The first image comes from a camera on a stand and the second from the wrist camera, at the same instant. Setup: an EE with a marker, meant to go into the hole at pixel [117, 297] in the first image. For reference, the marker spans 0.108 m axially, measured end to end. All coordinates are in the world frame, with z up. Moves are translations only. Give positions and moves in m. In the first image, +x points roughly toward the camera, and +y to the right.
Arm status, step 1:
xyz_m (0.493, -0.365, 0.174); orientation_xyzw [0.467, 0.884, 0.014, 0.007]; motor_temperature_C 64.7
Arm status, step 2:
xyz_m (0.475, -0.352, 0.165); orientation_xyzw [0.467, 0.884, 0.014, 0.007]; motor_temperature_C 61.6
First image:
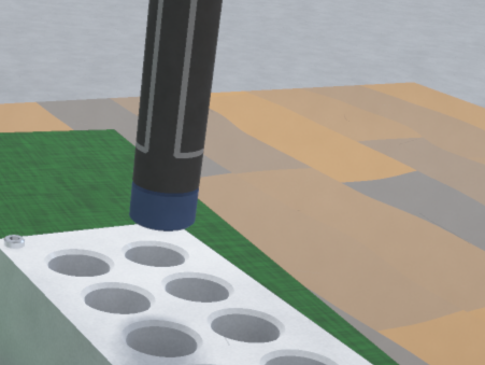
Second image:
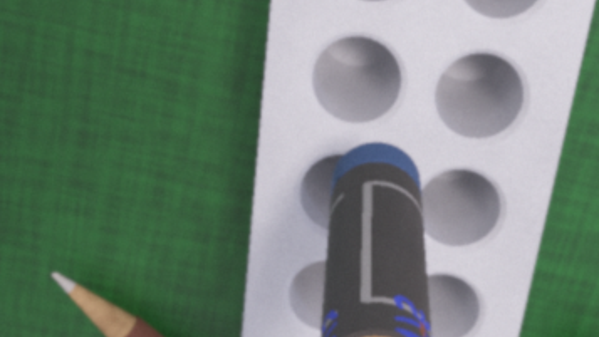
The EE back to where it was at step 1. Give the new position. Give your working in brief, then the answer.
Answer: Now at (0.475, -0.352, 0.165)
Move by (0.018, -0.013, 0.009)
x: 0.475 + 0.018 = 0.493
y: -0.352 - 0.013 = -0.365
z: 0.165 + 0.009 = 0.174
Answer: (0.493, -0.365, 0.174)

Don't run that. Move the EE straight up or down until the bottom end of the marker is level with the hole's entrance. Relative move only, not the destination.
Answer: (0.000, 0.000, -0.027)

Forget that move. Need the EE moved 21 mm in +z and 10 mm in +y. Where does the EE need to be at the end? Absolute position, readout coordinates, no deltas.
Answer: (0.475, -0.342, 0.186)
